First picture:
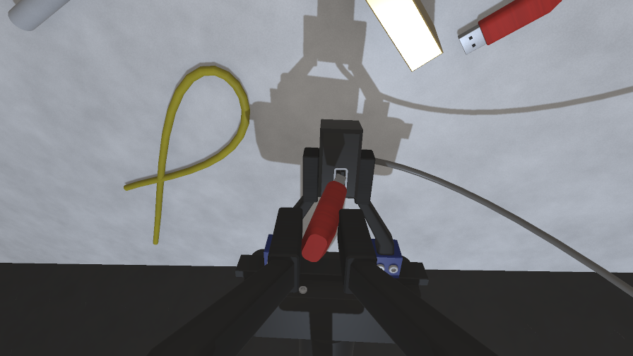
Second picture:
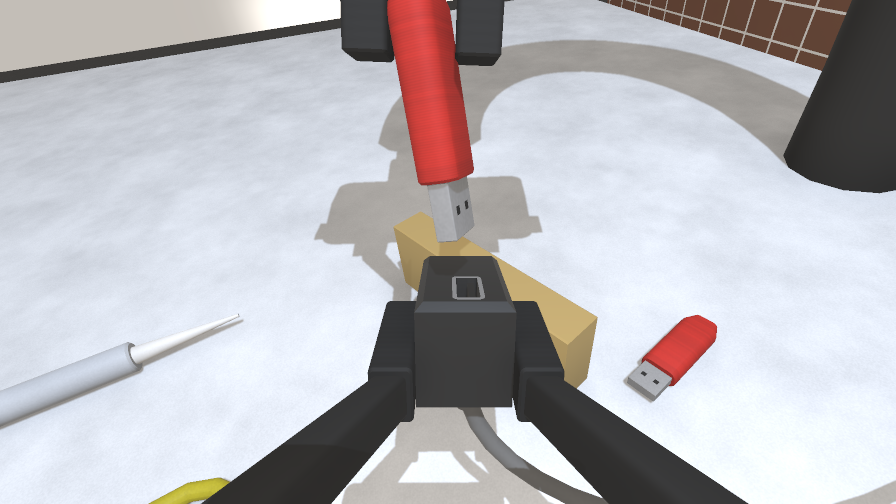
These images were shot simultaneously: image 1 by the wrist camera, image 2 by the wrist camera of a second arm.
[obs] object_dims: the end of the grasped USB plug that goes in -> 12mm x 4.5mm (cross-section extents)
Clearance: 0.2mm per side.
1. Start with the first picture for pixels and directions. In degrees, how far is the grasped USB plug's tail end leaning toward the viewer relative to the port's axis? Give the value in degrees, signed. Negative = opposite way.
2
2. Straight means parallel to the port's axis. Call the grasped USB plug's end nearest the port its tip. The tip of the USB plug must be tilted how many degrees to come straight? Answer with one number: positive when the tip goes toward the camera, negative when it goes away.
+2°
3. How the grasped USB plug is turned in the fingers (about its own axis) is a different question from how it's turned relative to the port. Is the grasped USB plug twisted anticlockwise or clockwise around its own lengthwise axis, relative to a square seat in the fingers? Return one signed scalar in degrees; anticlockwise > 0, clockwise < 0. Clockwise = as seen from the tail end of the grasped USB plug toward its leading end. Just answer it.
-21
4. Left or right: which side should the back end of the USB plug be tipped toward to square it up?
Right
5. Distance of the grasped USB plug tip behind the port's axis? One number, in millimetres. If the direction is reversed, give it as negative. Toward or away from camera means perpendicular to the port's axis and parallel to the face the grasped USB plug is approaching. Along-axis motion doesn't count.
-3
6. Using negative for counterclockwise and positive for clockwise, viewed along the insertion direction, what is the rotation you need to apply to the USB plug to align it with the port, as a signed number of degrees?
-21°
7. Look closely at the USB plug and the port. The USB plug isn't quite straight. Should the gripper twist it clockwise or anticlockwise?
anticlockwise
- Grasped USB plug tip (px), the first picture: (336, 186)
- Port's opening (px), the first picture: (340, 181)
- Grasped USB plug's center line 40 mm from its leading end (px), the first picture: (320, 231)
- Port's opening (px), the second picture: (467, 287)
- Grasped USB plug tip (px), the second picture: (456, 234)
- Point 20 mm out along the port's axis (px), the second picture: (468, 194)
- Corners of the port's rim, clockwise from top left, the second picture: (455, 277), (476, 277), (480, 297), (456, 297)
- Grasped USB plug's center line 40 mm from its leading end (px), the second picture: (422, 32)
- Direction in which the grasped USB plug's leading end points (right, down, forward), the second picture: [0.17, 0.95, 0.26]
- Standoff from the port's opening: 11 mm
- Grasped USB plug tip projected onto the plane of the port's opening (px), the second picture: (456, 283)
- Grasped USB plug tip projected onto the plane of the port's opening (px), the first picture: (335, 176)
